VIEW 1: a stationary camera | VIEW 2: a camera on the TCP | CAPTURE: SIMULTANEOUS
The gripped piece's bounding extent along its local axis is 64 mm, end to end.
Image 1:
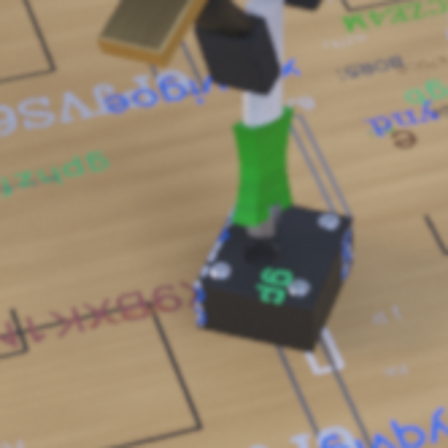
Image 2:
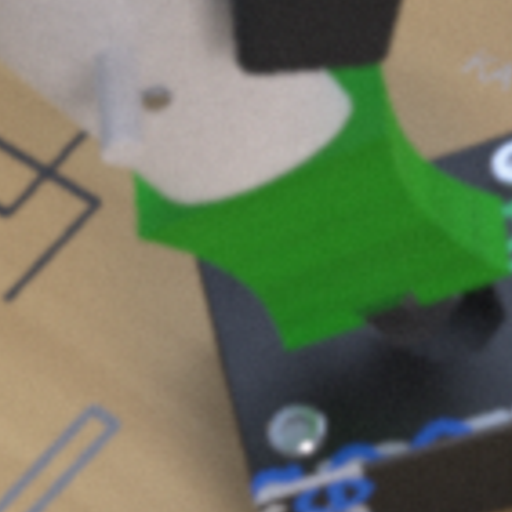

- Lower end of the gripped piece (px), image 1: (262, 231)
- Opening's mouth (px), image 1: (261, 254)
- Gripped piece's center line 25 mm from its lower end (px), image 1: (263, 142)
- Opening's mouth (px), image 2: (449, 315)
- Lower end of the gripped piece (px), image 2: (413, 300)
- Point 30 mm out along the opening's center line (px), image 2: (434, 95)
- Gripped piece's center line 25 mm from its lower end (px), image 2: (293, 187)
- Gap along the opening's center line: 5.1 mm
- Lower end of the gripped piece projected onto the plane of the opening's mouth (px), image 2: (416, 331)
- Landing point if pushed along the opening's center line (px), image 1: (263, 245)
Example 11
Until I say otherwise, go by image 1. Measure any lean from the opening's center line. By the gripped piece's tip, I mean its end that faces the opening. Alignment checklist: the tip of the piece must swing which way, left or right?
right
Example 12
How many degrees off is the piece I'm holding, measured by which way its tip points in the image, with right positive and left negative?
-2°
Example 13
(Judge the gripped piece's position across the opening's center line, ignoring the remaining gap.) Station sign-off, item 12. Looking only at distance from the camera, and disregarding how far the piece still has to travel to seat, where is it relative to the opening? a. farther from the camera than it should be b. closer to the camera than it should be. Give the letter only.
a
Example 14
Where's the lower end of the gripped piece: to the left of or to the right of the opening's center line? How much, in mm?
Right, 0.5 mm
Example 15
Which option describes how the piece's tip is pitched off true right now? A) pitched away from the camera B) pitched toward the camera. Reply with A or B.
B
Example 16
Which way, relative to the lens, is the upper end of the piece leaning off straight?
Away from the lens
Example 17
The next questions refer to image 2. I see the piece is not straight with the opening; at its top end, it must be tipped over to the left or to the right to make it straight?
It must be tipped to the right.
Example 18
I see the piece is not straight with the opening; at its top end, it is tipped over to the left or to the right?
It is tipped to the left.
